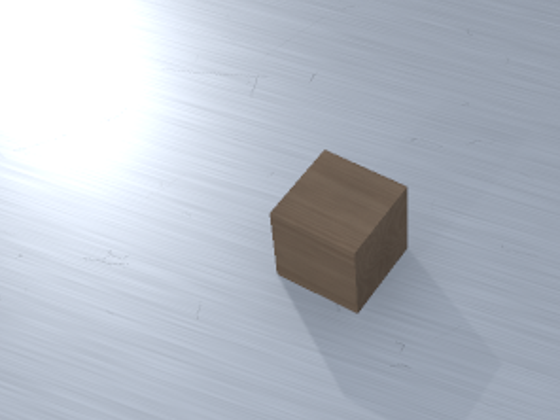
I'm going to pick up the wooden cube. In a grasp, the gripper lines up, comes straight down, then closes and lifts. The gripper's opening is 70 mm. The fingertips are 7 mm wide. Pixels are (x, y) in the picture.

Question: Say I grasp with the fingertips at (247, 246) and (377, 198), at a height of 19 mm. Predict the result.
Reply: It slips out as the fingers close.
